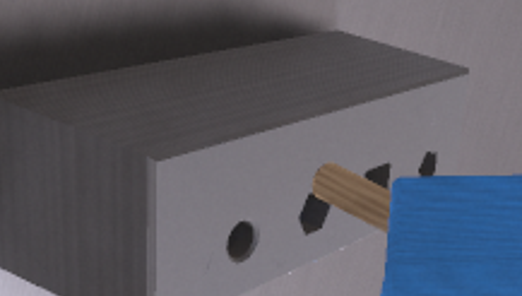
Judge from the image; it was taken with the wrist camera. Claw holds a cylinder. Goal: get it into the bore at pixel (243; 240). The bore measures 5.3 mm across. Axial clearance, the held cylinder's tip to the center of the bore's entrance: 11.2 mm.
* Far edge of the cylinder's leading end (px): (328, 181)
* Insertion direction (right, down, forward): [-0.86, -0.33, 0.39]
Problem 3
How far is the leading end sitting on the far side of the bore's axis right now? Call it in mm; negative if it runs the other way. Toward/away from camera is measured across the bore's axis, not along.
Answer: -4.8
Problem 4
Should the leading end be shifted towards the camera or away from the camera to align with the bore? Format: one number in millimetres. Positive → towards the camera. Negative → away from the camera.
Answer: -4.8
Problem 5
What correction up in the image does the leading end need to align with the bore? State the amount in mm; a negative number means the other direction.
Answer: -11.2
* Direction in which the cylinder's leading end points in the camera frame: [-0.85, -0.43, 0.30]
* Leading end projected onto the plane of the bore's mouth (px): (253, 153)
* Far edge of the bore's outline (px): (254, 244)
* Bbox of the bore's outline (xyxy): [229, 221, 256, 259]
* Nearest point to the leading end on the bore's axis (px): (309, 267)
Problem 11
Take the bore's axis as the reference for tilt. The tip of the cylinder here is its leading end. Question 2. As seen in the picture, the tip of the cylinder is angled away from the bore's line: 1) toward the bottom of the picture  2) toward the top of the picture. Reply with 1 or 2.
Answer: 2
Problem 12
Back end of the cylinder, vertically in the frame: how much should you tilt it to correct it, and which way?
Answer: 6°, up
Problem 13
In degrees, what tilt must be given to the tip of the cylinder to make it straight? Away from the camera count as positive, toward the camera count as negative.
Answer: +5°
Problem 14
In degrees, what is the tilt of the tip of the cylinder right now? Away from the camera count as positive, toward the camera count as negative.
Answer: -5°
